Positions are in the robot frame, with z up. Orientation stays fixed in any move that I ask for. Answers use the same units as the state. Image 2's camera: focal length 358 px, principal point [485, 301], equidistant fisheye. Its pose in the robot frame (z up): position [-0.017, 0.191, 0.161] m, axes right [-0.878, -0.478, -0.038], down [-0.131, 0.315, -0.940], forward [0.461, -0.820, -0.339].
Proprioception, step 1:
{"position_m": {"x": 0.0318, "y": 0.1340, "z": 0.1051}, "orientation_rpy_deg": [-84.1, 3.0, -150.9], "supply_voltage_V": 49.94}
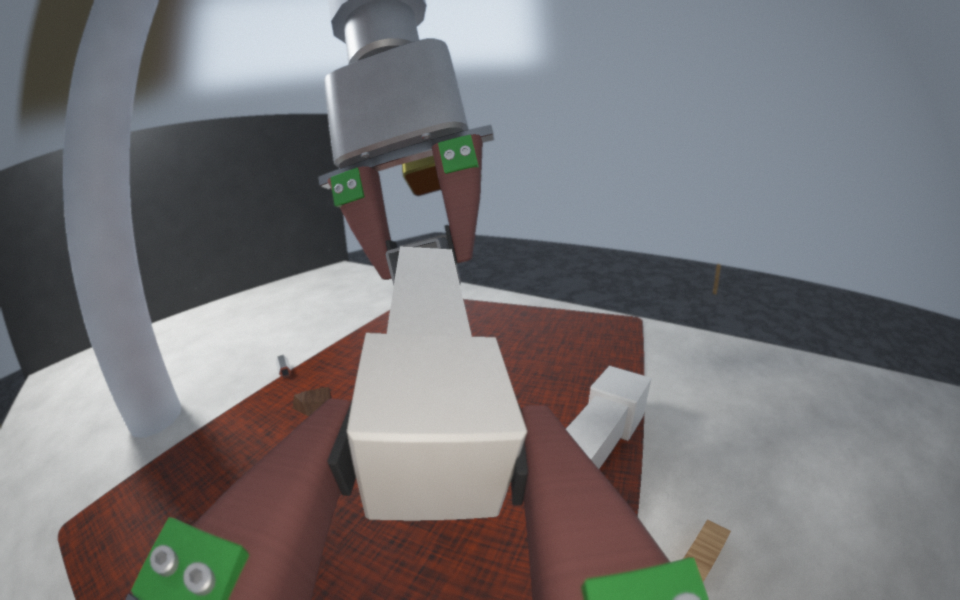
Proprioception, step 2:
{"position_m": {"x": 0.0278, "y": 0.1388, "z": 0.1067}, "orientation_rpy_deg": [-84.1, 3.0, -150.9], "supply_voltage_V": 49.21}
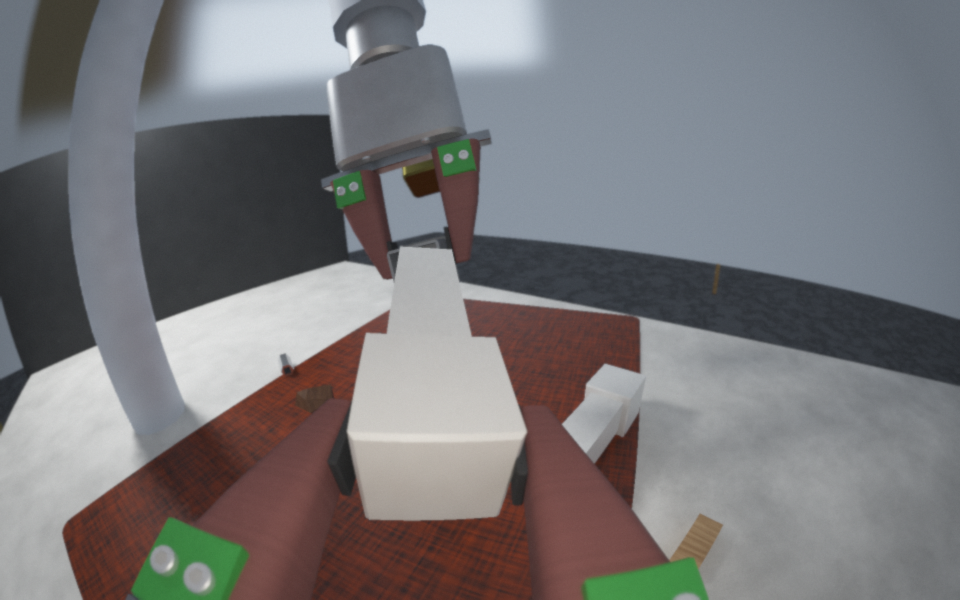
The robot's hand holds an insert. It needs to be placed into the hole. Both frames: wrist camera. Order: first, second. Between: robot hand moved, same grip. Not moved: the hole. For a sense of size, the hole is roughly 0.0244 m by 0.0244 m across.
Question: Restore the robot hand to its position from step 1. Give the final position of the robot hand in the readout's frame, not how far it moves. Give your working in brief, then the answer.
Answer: Now at {"x": 0.0278, "y": 0.1388, "z": 0.1067}
Move by {"x": 0.0040, "y": -0.0048, "z": -0.0016}
x: 0.0278 + 0.0040 = 0.0318
y: 0.1388 - 0.0048 = 0.1340
z: 0.1067 - 0.0016 = 0.1051
Answer: {"x": 0.0318, "y": 0.1340, "z": 0.1051}
